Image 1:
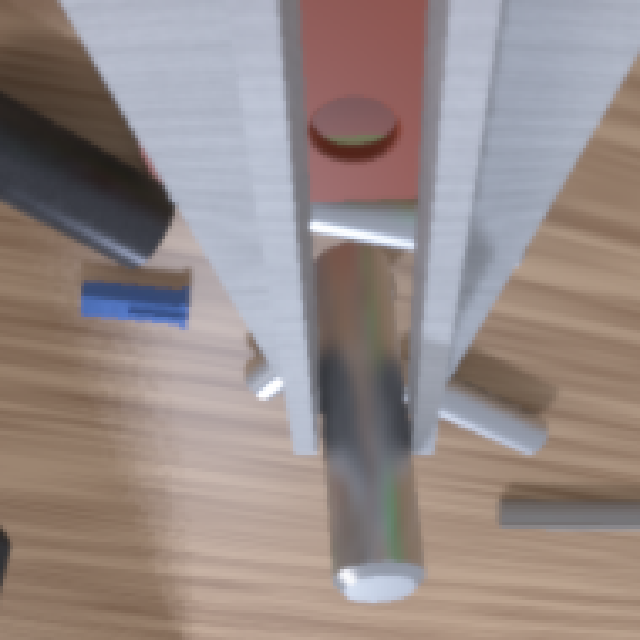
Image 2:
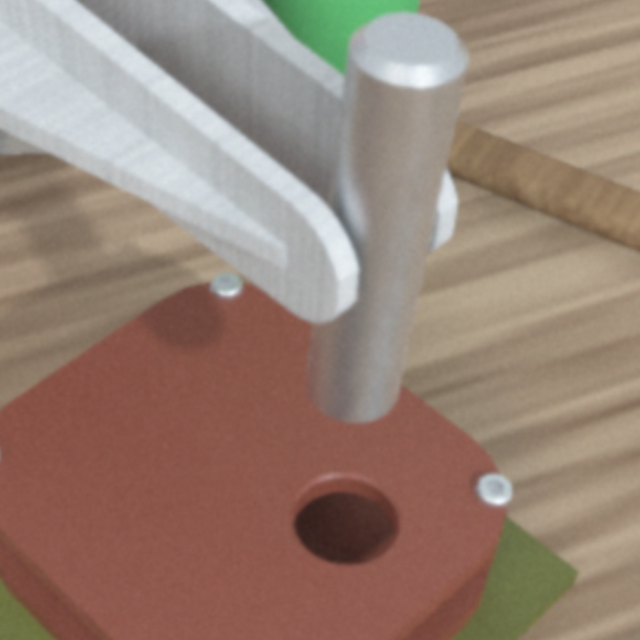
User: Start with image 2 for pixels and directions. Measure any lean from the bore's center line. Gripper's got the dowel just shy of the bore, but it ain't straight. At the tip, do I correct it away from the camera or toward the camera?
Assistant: Away
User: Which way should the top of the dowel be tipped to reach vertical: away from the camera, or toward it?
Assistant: toward
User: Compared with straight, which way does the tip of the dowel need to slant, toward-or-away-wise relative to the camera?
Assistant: Away from the camera
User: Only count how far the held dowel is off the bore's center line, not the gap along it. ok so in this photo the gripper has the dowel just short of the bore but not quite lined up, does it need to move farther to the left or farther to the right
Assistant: farther to the right
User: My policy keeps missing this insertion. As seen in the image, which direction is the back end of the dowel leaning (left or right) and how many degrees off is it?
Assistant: Right, 2.6 degrees
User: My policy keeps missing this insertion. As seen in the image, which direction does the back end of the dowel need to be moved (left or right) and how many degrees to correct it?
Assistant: Left, 2.6 degrees
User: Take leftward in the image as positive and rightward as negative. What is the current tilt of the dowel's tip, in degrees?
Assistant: 2.6°
